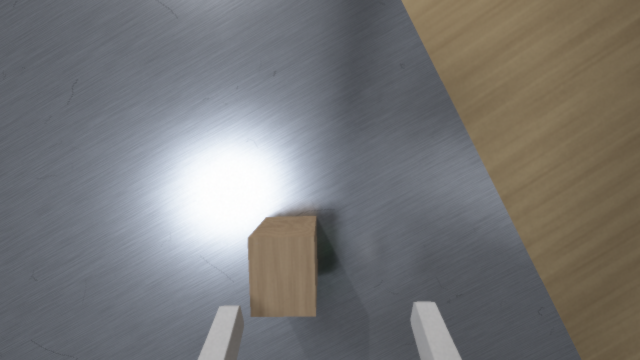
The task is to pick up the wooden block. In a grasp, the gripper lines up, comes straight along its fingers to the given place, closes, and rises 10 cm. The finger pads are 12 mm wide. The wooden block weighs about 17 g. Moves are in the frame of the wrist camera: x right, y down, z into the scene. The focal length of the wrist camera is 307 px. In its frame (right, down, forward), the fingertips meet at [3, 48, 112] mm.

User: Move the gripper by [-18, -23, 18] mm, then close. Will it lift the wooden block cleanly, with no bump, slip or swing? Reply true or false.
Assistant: true

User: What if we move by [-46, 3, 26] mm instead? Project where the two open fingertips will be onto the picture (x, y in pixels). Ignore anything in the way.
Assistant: [155, 295] and [292, 292]
